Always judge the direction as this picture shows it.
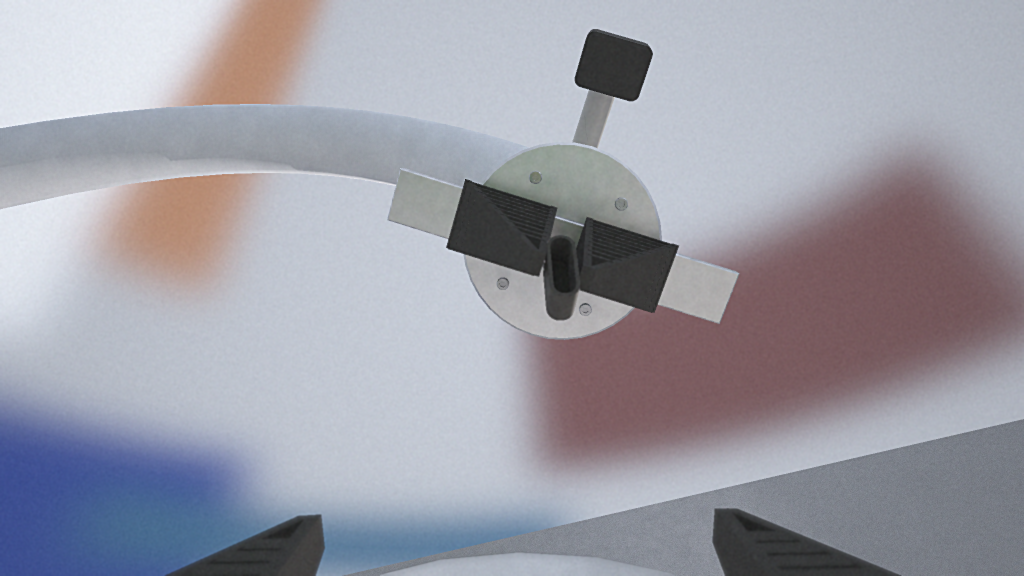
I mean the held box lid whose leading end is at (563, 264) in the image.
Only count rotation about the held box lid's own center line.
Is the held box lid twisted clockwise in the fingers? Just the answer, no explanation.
No

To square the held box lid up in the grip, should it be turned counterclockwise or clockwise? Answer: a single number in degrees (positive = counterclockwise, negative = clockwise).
-19
